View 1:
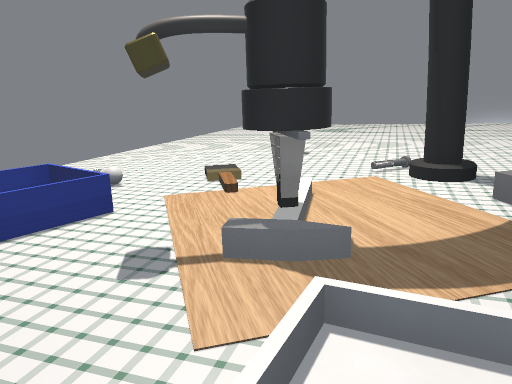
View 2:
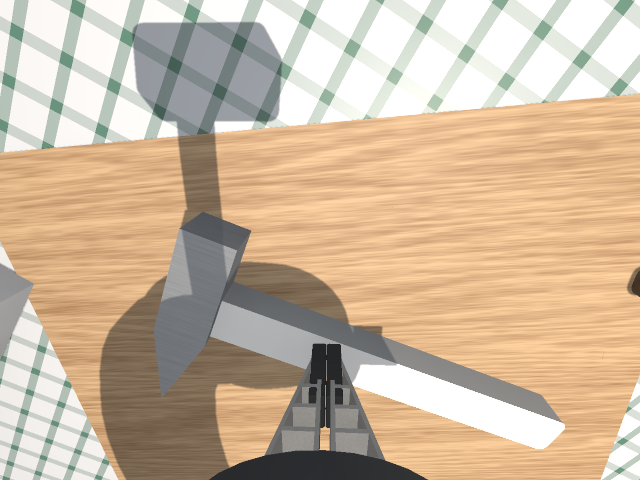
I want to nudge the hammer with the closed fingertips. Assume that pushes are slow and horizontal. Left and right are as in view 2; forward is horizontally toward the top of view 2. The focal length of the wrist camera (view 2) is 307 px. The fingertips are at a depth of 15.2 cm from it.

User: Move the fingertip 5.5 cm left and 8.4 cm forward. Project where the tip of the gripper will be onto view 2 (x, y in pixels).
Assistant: [190, 187]

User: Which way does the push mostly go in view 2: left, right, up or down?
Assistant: up

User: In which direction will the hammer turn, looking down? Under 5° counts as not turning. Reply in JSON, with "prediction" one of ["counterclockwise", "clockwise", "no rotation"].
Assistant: {"prediction": "counterclockwise"}

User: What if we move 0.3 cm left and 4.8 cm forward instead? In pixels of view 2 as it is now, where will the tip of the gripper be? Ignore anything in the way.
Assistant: [319, 269]

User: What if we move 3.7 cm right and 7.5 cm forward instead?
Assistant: [420, 211]

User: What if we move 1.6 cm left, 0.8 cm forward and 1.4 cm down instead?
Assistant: [296, 324]
